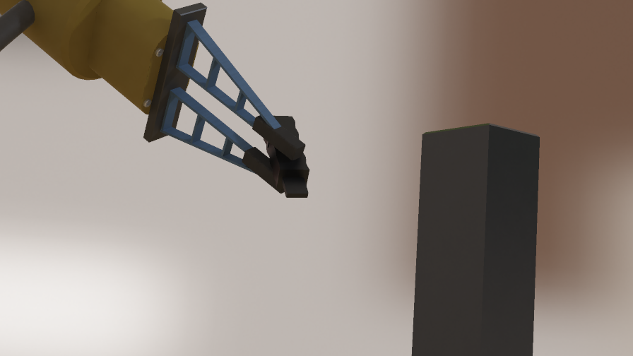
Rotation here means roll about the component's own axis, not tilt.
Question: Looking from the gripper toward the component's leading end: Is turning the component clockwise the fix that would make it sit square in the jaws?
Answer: no
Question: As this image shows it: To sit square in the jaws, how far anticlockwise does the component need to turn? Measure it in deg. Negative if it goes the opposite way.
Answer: -7
